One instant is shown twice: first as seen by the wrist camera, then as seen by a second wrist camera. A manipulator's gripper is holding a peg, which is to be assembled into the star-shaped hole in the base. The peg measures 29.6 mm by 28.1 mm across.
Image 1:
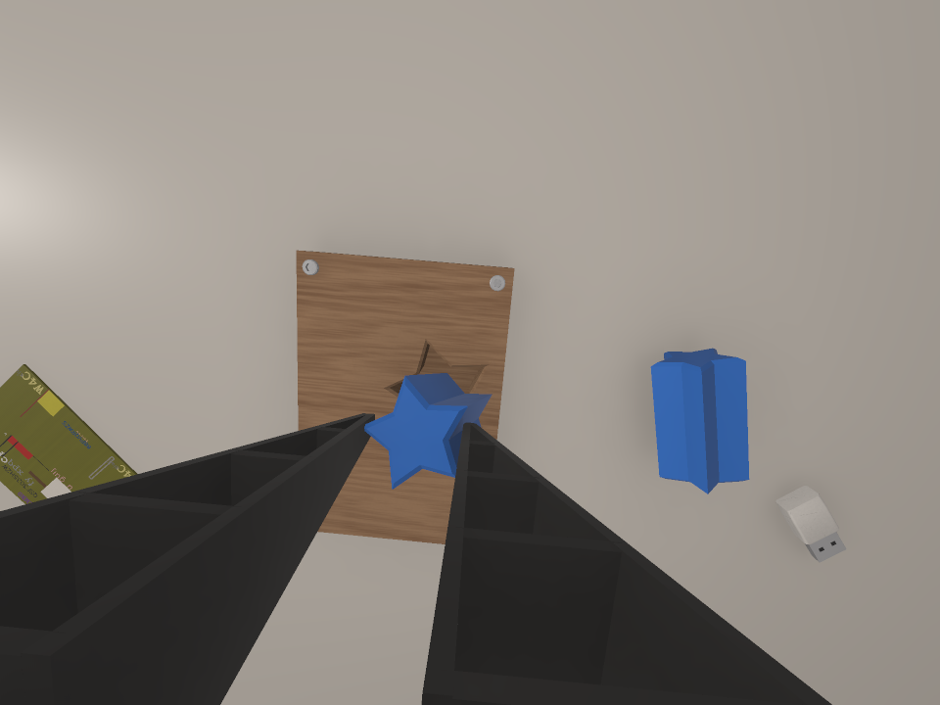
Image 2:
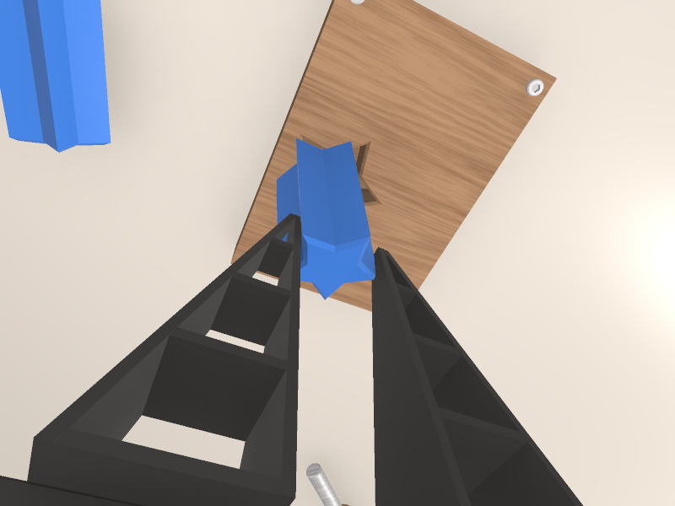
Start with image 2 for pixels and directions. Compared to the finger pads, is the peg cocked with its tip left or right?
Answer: Left
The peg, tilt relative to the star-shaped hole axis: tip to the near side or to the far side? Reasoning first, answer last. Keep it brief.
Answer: Tip at (319, 168)
30 mm back along its center line: (326, 227)
If it were straight, that would be at (320, 204)
The difference has a component of 25.2 px to the far side
At about 2.99 px/mm, that's 25.2 / 2.99 = 8.4 mm
Its rear end leans asin(8.4 / 30) = 16° that way, so its tip points to the near side
Final answer: Near side
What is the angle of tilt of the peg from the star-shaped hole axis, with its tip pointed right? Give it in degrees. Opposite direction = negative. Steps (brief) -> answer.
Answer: Tip at (319, 168)
30 mm back along its center line: (326, 227)
If it were straight, that would be at (320, 204)
The difference has a component of 4.9 px right
At about 3.33 px/mm, that's 4.9 / 3.33 = 1.5 mm
Its rear end leans asin(1.5 / 30) = 3° that way, so its tip points left
Final answer: -3
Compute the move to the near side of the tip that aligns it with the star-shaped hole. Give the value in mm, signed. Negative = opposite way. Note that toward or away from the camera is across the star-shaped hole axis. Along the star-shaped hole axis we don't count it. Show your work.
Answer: Image 2: tip at (319, 168), star-shaped hole at (330, 183)
Image 1: tip at (456, 414), star-shaped hole at (440, 393)
Let g be the gap along the axis, d the offset away from image 2's camera, and s the offset to the right in image 2
s ≈ -3.7 mm
In image 2 it looks -5.4 mm out along the axis: 0.38 g + 0.92 d + 0.03 s = -5.4
In image 1 it looks 5.4 mm out along the axis: 0.33 g - 0.71 d + 0.63 s = 5.4
Solving: g = 5.9 mm, d = -8.2 mm
Final answer: -8.2
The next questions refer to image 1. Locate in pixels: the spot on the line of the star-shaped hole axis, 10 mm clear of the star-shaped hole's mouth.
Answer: (437, 402)
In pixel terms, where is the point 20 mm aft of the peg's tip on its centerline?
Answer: (442, 421)
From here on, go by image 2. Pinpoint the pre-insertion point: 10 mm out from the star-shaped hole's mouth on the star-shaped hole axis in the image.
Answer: (331, 194)
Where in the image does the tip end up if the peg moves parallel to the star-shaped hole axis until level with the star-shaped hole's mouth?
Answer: (319, 162)
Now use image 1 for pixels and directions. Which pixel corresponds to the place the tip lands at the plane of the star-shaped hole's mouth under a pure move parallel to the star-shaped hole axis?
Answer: (457, 409)
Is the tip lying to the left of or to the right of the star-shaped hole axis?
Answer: Right
